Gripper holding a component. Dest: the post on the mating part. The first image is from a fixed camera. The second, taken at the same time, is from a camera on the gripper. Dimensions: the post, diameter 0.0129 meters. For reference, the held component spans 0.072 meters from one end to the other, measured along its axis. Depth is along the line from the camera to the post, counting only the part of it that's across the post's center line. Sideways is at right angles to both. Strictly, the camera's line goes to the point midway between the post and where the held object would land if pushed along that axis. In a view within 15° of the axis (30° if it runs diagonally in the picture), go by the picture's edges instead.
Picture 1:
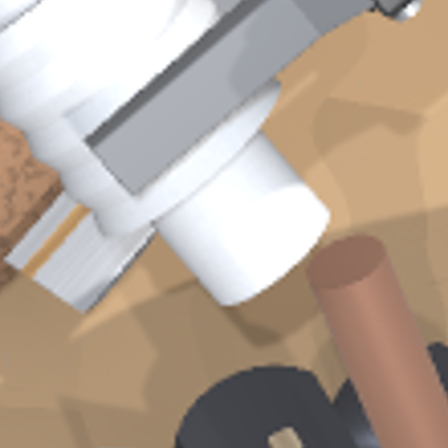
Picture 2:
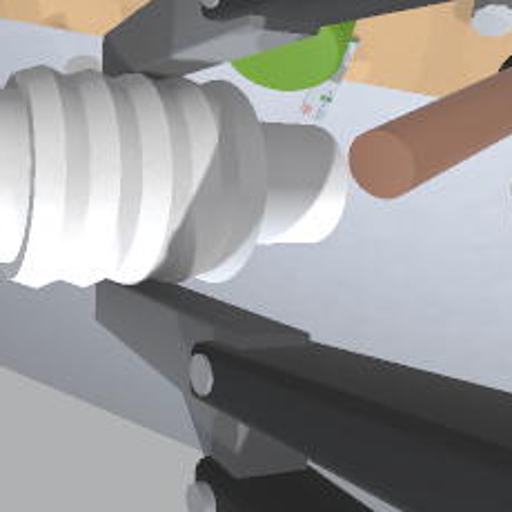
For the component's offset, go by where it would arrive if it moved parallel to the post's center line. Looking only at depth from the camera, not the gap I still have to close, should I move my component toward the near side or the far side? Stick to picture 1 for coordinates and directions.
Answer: Toward the far side.
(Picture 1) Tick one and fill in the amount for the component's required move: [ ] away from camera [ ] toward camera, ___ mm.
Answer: Away from camera, 2.7 mm
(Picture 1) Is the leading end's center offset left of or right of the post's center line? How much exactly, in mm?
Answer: left, 9.8 mm
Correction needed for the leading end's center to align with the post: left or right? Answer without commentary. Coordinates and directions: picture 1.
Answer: right
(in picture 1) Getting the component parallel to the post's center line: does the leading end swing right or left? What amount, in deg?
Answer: left, 16.1 degrees
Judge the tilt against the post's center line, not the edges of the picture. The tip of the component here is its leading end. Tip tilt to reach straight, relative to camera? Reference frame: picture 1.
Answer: 16.9° away from the camera.
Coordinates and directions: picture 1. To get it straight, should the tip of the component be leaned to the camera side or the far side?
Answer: Lean it 16.9° to the far side.
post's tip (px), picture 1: (345, 261)
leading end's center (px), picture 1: (274, 257)
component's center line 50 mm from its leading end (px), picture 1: (64, 10)
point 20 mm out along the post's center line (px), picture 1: (302, 160)
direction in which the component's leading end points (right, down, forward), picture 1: [0.63, 0.70, 0.33]
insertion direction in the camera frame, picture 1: [0.35, 0.71, 0.62]
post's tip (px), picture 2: (380, 164)
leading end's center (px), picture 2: (307, 183)
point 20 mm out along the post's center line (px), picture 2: (308, 200)
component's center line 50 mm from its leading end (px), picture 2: (48, 176)
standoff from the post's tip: 7.8 mm
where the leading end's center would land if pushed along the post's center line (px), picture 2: (333, 171)
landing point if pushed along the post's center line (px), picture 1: (291, 296)
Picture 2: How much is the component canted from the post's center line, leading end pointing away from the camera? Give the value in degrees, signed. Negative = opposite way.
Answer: -6.1
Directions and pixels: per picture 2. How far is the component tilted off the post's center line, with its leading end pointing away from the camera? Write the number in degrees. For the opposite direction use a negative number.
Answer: -6.1
